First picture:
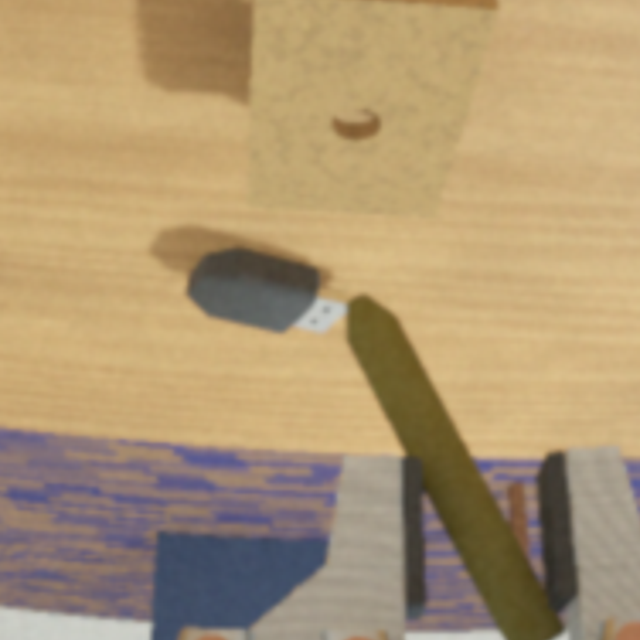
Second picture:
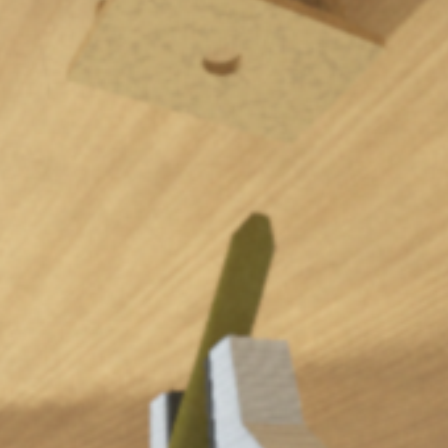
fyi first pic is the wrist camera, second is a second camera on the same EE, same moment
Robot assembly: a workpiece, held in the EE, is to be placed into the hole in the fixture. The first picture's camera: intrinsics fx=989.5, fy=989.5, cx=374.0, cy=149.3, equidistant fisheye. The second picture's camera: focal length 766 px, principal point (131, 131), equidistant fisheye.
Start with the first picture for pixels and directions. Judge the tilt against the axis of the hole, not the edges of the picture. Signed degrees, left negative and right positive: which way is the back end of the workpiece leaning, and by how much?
+26°
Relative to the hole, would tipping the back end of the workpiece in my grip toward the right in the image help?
No
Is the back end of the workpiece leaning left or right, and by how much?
Right, 26°
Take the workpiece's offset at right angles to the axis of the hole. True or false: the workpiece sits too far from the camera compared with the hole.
False
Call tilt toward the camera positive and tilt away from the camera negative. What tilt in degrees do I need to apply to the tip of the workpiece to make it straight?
-11°
